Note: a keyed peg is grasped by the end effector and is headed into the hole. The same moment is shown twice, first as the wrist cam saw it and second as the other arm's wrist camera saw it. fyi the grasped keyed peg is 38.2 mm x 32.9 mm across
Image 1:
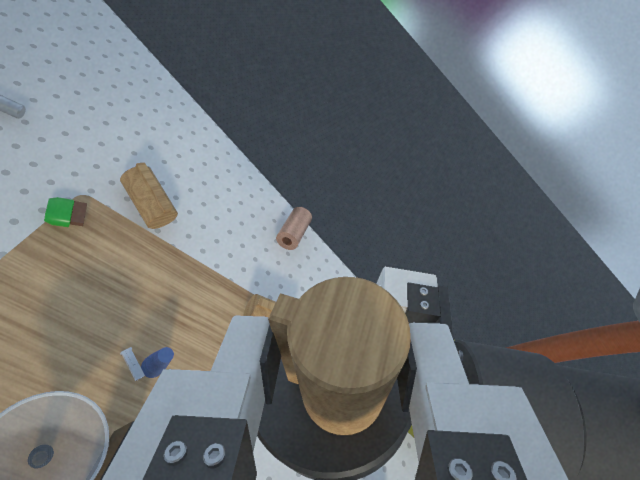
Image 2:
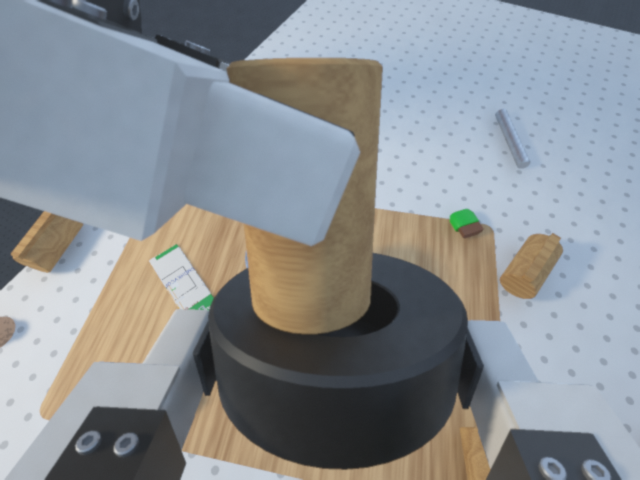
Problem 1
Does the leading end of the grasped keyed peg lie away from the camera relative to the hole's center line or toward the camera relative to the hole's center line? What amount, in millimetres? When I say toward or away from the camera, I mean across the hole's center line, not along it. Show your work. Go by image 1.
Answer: Image 1: tip at (342, 389), hole at (342, 370)
Image 2: tip at (311, 298), hole at (338, 301)
Let g be the gap along the axis, d the offset away from image 1's camera, and s the offset to the right in image 1
s ≈ -1.0 mm
In image 1 it looks -7.0 mm out along the axis: 0.31 g + 0.95 d + 0.01 s = -7.0
In image 2 it looks 0.6 mm out along the axis: 0.87 g + 0.13 d - 0.48 s = 0.6
Solving: g = 1.3 mm, d = -7.8 mm
=> toward, 7.8 mm
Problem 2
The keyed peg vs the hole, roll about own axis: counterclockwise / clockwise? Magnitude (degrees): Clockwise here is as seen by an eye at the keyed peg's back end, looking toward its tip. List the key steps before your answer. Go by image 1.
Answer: Across its tip, its midline runs from (300, 374) to (386, 404)
Matched to the hole, that would run from (298, 386) to (387, 391)
So it's rolled about 16° clockwise
=> clockwise, 16°
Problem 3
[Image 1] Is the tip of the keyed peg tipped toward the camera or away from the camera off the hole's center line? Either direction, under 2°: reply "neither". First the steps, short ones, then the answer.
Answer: If it were straight, the keyed peg would be seen about 15° from end-on
It's seen about 15° from end-on
Its back end leans 15 - 15 = 0°
=> neither
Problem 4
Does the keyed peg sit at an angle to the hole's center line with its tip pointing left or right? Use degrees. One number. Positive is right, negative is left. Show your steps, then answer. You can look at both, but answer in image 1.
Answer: Tip at (342, 389)
50 mm back along its center line: (347, 340)
If it were straight, that would be at (334, 339)
The difference has a component of 12.7 px right
At about 3.47 px/mm, that's 12.7 / 3.47 = 3.7 mm
Its back end leans asin(3.7 / 50) = 4° that way, so its tip points left
=> -4
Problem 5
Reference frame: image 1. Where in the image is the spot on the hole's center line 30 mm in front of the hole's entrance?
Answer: (337, 342)
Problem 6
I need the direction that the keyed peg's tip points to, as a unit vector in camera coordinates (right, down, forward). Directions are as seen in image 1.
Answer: [0.03, 0.62, 0.78]
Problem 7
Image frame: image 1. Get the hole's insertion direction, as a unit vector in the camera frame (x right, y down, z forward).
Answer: [0.10, 0.62, 0.77]
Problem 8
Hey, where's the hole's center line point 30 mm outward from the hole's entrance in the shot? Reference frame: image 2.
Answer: (340, 198)
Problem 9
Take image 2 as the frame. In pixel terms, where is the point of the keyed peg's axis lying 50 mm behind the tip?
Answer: (306, 110)
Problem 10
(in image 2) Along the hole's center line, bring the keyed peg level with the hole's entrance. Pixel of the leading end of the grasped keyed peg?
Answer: (311, 302)
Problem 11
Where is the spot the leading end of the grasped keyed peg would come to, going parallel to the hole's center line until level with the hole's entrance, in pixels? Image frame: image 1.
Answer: (342, 389)
